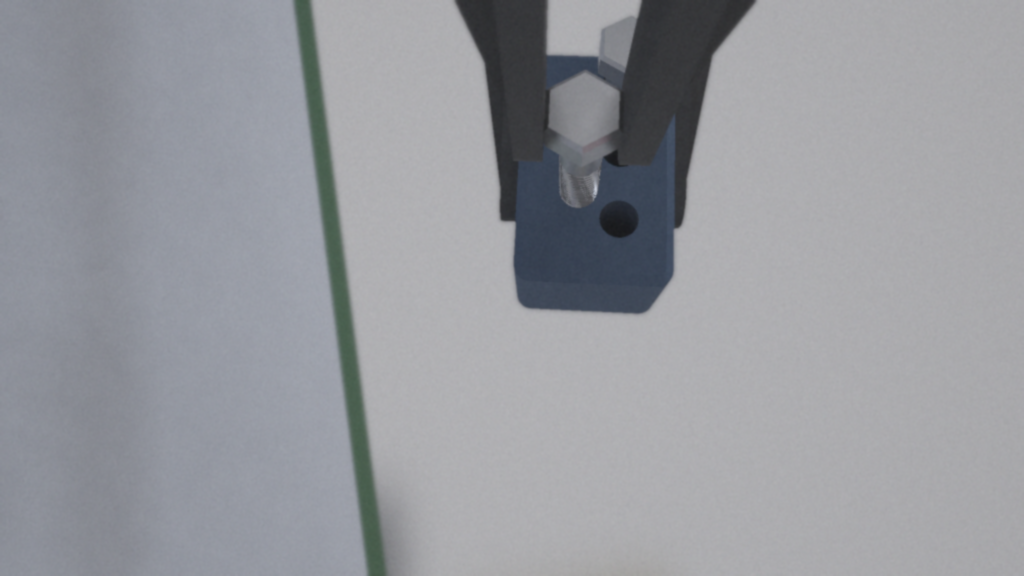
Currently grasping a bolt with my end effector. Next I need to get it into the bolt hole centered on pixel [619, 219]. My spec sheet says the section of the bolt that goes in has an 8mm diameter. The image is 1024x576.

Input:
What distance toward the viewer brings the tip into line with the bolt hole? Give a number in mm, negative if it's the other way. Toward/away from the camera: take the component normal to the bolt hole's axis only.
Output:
1.1

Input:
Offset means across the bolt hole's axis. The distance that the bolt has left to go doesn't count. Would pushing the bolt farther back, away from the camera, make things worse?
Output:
Yes

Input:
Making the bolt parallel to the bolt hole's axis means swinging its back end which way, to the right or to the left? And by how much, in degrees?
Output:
1 deg right

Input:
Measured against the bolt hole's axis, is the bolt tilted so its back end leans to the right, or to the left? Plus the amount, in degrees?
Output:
1 deg left

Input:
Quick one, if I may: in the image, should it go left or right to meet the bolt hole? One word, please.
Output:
right

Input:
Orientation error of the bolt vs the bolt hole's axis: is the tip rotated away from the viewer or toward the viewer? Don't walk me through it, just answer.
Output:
Away

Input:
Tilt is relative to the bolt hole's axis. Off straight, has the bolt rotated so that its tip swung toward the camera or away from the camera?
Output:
Away from the camera
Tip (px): (578, 190)
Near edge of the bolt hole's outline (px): (614, 237)
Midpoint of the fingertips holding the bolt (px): (580, 135)
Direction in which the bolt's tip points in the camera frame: [0.07, 0.20, 0.98]
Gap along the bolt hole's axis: 8.2 mm
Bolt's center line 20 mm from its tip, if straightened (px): (584, 149)
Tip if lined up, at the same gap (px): (623, 205)
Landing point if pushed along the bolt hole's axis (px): (576, 204)
